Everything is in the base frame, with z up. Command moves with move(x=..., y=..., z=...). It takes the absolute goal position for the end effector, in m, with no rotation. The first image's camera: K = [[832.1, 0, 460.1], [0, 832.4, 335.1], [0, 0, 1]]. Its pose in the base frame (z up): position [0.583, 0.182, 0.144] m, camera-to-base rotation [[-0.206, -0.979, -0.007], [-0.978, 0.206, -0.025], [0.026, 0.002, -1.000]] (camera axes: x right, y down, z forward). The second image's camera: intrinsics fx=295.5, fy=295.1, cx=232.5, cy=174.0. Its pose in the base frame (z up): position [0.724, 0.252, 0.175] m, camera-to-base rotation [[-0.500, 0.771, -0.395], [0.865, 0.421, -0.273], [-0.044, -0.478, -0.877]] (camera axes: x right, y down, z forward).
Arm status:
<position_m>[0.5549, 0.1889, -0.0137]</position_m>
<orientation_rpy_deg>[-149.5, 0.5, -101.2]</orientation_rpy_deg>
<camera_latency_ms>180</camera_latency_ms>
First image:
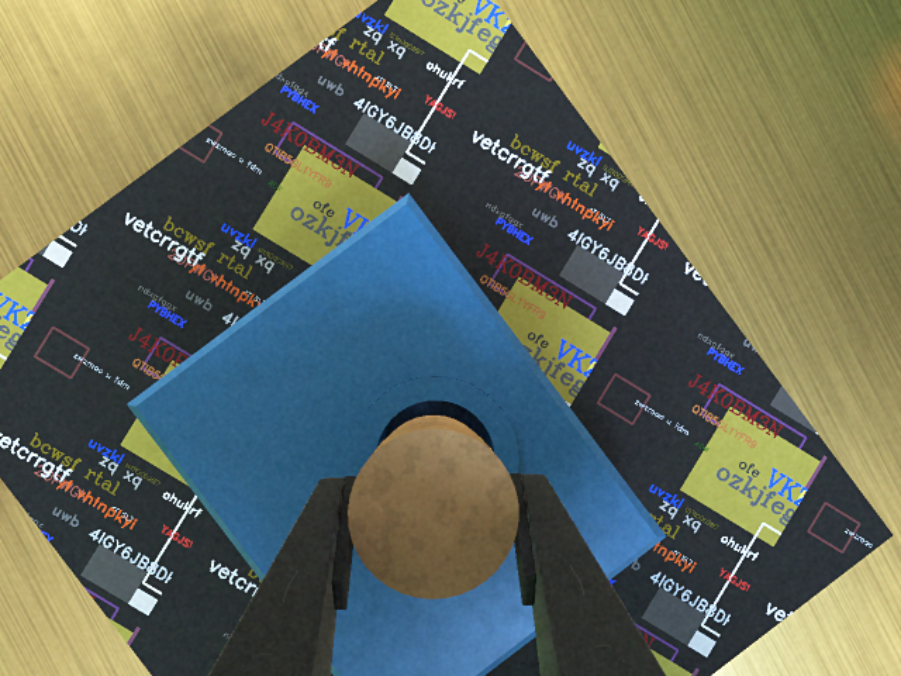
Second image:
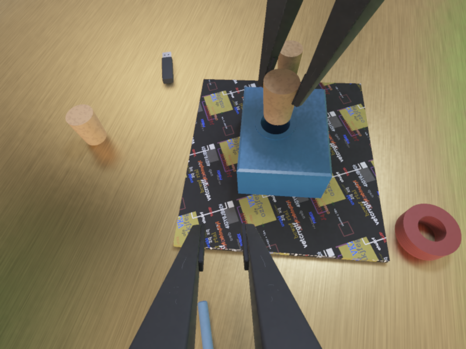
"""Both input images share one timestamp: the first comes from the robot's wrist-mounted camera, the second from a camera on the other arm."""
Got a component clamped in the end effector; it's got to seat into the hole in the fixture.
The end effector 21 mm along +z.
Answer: move(x=0.5549, y=0.1889, z=0.0073)

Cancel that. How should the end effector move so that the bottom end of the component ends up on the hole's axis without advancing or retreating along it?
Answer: move(x=0.5557, y=0.1883, z=-0.0137)
